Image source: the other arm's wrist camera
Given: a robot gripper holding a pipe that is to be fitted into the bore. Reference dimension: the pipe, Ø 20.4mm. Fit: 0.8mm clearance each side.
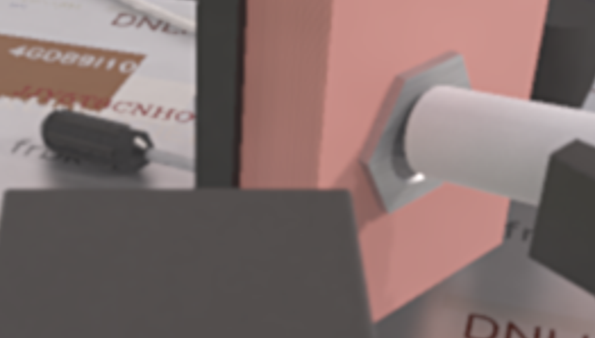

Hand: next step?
Tilt the pipe's tail end 9° down in the image and 6° away from the camera, pivoting on its tip. Shift the pipe 0.0017 m down in the image and 0.0040 m away from the camera. Then guide it straight in.
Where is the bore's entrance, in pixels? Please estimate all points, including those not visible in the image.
(424, 135)
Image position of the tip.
(434, 131)
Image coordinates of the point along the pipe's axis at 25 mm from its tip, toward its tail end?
(532, 152)
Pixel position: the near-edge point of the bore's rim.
(401, 125)
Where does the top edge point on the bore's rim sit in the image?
(446, 90)
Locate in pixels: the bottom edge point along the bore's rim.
(403, 179)
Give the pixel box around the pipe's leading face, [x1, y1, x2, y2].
[405, 85, 462, 176]
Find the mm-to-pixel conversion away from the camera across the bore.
2.2
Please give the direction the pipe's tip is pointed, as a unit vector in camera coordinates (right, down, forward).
[-0.66, -0.26, 0.71]
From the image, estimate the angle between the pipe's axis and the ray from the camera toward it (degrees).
54°
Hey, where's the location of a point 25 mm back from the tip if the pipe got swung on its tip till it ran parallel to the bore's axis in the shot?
(530, 174)
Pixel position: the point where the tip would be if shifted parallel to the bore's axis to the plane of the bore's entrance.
(420, 125)
